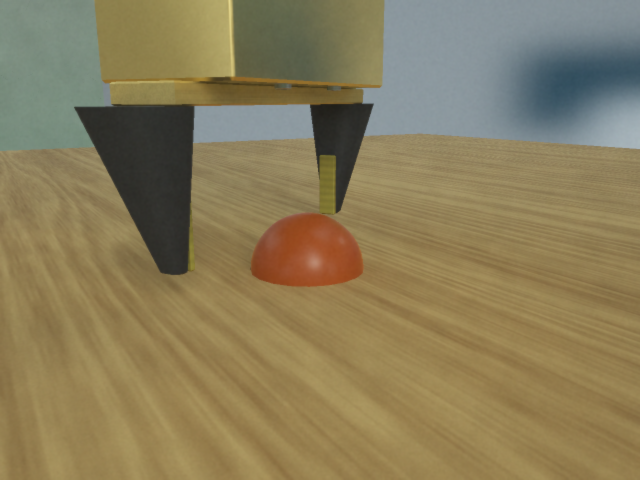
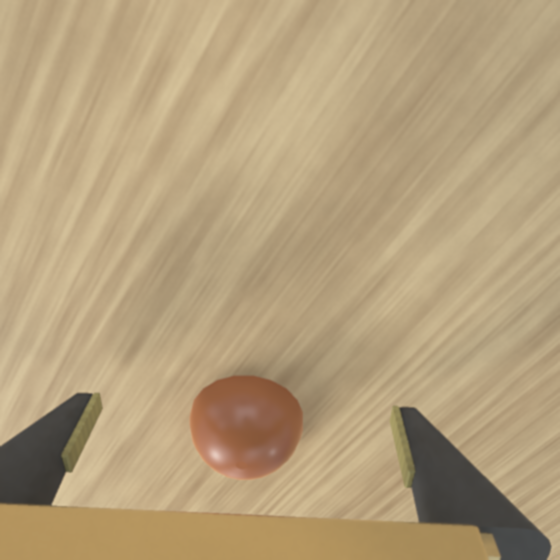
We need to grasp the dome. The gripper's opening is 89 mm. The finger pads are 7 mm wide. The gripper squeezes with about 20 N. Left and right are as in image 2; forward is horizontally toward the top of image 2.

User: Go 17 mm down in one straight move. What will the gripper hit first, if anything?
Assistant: The table
